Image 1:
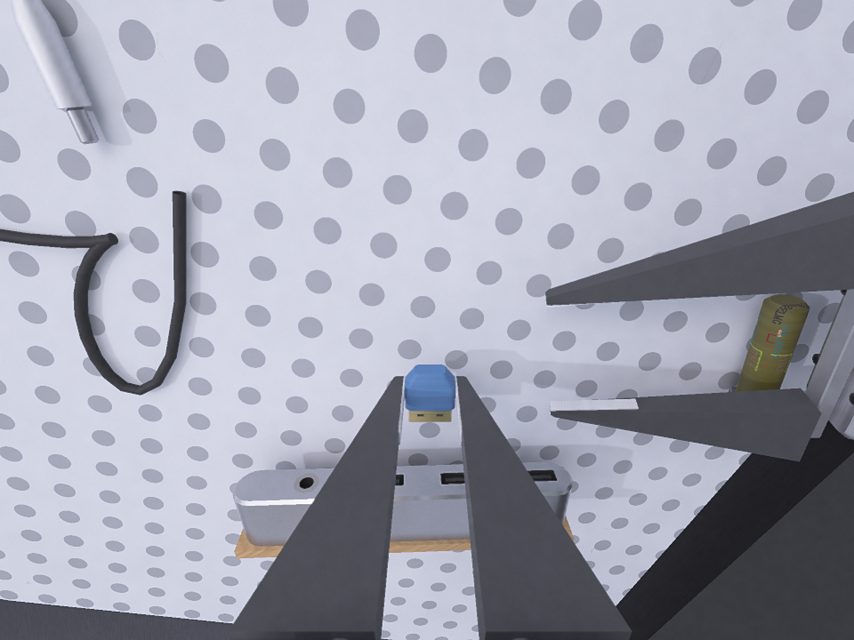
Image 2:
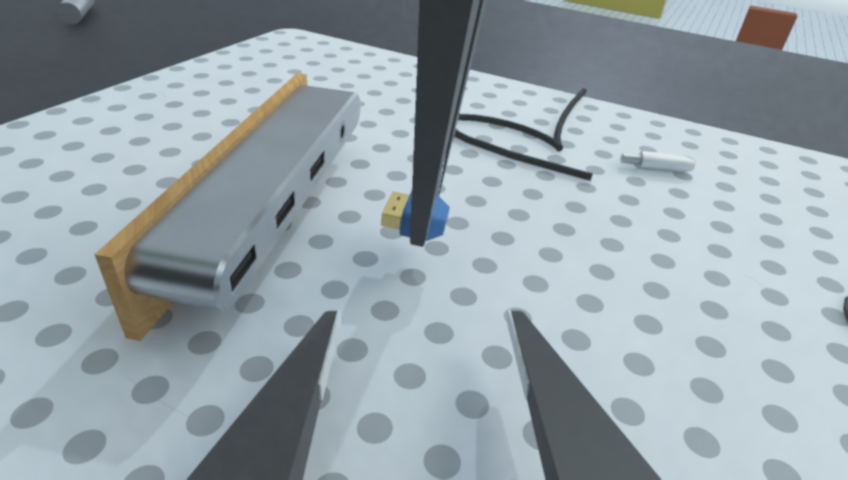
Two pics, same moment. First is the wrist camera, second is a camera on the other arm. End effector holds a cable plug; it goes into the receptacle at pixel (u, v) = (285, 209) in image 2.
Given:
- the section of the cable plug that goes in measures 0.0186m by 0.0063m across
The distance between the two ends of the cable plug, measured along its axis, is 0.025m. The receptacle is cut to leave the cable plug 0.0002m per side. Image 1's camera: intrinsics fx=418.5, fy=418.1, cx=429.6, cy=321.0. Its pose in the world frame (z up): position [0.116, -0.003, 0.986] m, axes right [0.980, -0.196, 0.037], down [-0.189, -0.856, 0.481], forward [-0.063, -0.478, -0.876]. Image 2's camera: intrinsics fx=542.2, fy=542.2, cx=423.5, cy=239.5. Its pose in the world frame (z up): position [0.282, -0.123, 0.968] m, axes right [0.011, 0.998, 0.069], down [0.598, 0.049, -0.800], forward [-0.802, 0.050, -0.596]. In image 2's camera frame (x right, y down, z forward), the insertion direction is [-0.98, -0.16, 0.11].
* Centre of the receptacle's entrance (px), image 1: [460, 478]
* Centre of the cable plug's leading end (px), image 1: [430, 417]
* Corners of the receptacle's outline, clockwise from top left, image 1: [440, 473], [479, 472], [481, 483], [441, 484]
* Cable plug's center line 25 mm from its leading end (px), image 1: [430, 369]
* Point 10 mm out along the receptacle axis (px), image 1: [461, 463]
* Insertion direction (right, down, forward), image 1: [0.00, 0.88, 0.48]
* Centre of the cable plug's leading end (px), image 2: [386, 207]
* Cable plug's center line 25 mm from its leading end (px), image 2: [446, 220]
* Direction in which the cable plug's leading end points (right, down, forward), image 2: [-0.97, -0.21, 0.07]
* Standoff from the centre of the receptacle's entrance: 37.4 mm
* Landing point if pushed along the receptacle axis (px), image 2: [299, 193]
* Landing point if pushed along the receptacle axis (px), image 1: [430, 476]

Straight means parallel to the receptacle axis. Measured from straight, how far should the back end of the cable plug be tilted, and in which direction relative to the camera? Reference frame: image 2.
2°, toward the camera

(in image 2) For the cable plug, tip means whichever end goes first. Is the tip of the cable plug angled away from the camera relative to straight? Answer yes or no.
no

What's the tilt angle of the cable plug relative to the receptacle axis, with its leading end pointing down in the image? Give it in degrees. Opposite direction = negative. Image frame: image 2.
-3

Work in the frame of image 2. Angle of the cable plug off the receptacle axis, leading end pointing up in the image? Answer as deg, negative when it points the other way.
+3

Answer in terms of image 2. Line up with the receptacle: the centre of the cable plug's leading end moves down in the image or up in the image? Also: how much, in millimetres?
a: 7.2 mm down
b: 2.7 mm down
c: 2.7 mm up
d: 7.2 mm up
a

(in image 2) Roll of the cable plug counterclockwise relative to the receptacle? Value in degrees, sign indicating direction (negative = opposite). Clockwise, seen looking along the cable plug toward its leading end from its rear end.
-2

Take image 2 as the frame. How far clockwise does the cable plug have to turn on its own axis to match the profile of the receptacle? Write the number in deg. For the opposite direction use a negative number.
-2

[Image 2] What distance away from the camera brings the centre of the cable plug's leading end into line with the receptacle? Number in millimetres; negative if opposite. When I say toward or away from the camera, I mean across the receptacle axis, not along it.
-12.8

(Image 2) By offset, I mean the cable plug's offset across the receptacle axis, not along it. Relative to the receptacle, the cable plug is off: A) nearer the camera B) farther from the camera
B

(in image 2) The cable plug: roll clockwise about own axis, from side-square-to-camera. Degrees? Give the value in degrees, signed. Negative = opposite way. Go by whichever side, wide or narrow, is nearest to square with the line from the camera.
-32

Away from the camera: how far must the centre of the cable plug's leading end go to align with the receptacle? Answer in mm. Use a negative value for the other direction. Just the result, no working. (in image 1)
-0.1
